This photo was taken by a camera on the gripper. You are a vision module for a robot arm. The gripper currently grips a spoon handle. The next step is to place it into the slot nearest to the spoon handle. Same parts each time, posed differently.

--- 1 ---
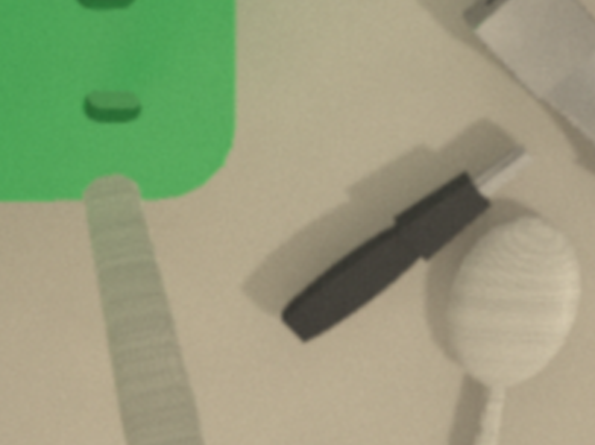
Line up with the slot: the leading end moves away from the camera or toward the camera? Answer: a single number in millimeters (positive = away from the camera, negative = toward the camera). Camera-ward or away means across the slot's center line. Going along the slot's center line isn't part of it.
-3.6
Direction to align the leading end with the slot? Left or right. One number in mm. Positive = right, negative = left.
-2.4
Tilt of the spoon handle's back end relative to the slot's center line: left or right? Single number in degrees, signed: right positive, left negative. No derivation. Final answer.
10
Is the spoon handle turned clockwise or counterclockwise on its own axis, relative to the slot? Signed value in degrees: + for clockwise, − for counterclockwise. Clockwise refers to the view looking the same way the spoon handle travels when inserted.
-7

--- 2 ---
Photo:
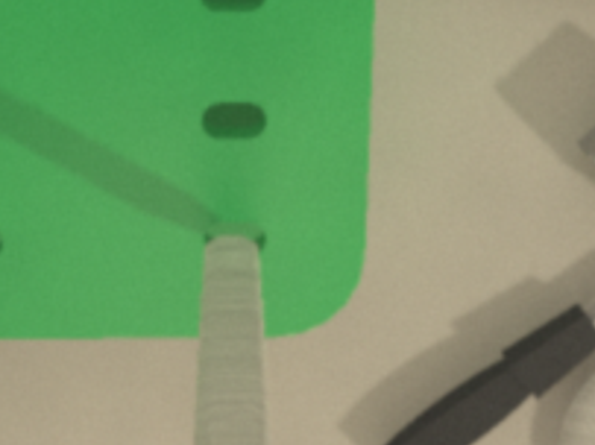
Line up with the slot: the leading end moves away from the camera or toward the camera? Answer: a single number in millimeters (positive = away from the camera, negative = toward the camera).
0.2
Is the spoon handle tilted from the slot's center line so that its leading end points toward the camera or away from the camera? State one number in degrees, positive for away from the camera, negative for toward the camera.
0
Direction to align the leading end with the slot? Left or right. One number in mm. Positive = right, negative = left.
0.6
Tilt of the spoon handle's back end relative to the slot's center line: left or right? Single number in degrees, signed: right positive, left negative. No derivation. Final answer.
0
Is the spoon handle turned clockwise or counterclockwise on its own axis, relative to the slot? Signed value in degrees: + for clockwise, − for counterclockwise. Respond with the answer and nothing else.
0

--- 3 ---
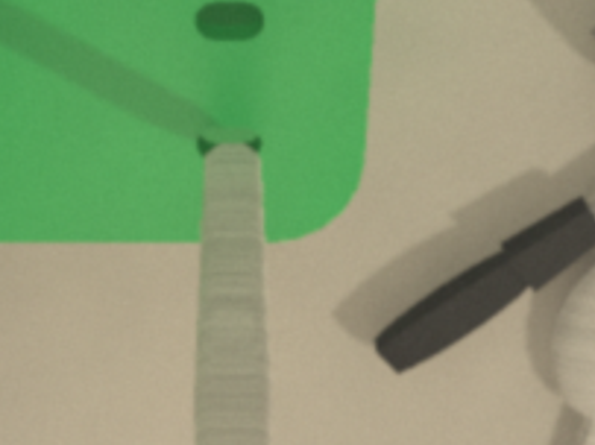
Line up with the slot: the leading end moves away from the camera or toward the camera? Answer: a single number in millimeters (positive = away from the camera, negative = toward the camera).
-0.4
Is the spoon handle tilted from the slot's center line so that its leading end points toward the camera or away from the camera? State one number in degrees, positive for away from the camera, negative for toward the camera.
0
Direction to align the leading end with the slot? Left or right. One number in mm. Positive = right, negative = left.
-0.5
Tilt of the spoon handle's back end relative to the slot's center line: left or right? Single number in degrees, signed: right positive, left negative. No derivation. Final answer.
0
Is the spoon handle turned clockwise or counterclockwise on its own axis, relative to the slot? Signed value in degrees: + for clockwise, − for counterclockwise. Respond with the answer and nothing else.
0

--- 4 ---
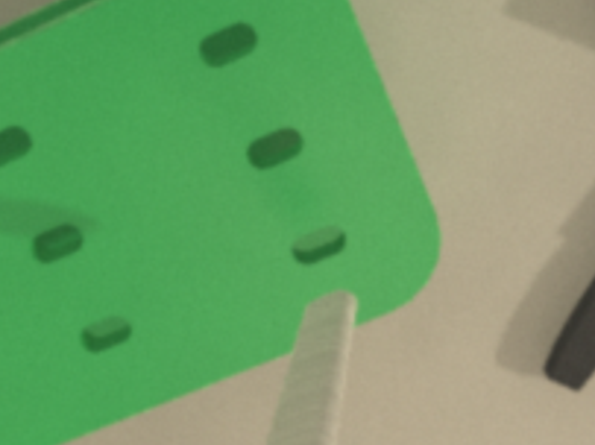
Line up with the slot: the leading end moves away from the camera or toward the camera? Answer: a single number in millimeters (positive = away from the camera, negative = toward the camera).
-1.4
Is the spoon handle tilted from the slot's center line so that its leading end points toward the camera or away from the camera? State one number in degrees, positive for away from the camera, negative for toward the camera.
8
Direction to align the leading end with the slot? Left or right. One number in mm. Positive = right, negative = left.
-0.3
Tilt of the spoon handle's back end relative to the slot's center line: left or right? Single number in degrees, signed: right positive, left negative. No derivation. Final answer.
-7
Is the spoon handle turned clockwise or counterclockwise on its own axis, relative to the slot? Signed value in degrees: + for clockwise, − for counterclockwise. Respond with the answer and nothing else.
0

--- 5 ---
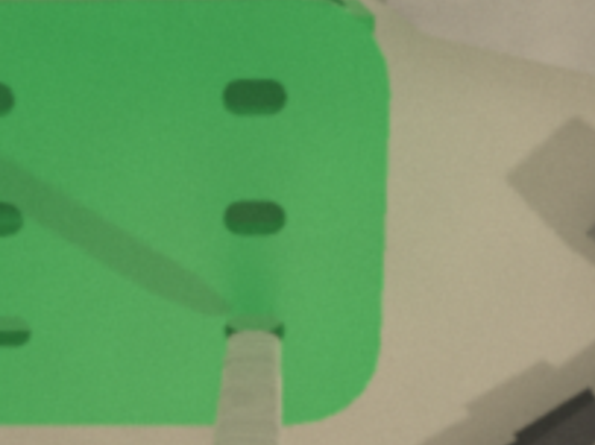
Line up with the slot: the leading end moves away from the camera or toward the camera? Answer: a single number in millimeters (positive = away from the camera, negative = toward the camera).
0.2
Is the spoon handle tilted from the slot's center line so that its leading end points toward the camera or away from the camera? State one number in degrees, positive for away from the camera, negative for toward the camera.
7
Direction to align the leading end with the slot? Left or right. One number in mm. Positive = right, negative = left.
0.2
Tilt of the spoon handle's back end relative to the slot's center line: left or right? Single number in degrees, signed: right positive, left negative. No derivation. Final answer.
-1
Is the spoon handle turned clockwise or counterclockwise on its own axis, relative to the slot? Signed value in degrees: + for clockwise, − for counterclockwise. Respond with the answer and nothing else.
0
